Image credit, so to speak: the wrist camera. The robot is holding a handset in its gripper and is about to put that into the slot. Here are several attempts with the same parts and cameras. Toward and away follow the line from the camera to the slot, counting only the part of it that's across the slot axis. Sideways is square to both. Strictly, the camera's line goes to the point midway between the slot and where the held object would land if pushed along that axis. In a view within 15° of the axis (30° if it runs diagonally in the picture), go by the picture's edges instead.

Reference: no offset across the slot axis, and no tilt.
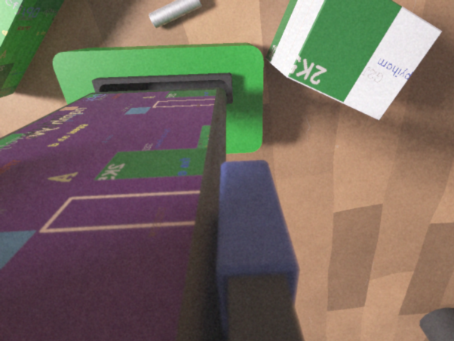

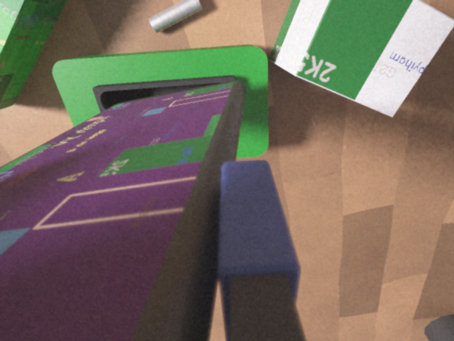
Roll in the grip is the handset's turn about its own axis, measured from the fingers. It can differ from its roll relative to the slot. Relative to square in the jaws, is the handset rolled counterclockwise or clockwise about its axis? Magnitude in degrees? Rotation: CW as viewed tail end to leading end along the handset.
counterclockwise, 9°
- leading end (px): [178, 100]
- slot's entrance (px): [167, 97]
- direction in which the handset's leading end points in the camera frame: [0.05, -0.52, 0.86]

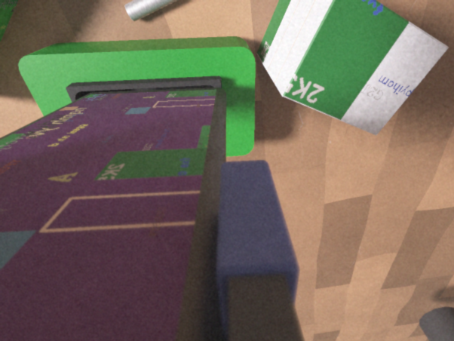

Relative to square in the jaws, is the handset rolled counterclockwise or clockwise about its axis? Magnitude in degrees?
0°
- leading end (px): [158, 99]
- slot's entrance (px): [148, 98]
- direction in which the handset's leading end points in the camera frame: [-0.05, -0.52, 0.85]

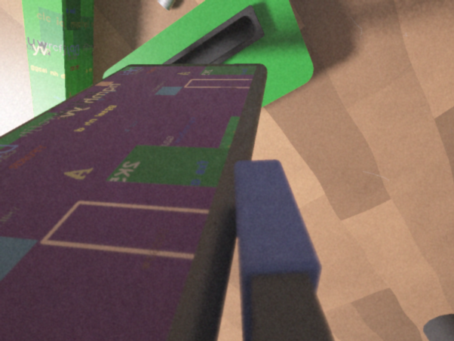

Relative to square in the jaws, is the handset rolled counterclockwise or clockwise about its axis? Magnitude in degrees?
counterclockwise, 1°
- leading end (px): [194, 73]
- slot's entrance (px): [197, 59]
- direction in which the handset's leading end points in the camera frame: [0.14, -0.62, 0.77]

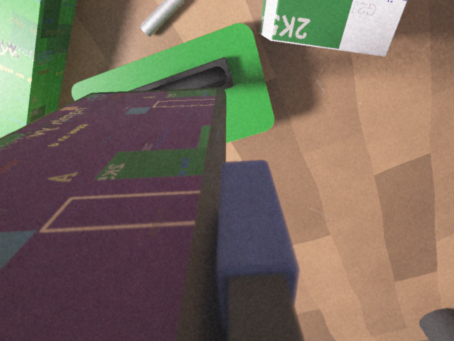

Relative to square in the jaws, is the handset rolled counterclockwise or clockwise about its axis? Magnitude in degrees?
0°
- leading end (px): [158, 99]
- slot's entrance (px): [168, 93]
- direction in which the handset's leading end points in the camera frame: [-0.05, -0.52, 0.85]

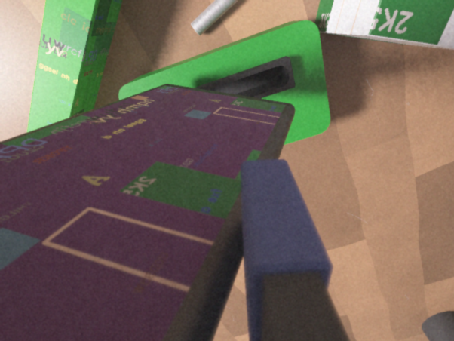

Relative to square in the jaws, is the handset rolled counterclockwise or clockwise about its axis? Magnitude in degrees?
clockwise, 7°
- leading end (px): [225, 102]
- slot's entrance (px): [225, 95]
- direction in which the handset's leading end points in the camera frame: [0.28, -0.50, 0.82]

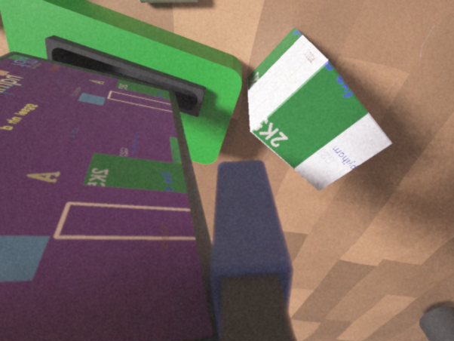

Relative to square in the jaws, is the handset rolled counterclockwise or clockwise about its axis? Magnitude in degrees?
clockwise, 20°
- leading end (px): [101, 81]
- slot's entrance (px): [128, 81]
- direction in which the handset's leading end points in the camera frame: [-0.28, -0.58, 0.77]

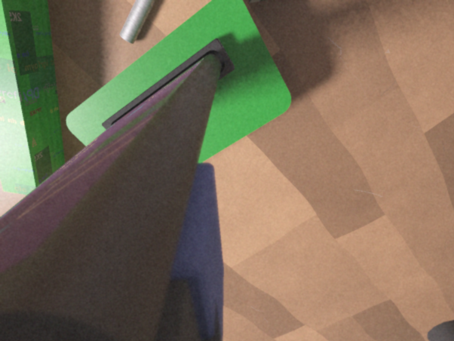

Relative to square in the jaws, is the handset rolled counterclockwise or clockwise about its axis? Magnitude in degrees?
counterclockwise, 31°
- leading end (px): [162, 99]
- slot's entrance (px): [164, 97]
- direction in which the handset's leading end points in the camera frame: [-0.03, -0.52, 0.85]
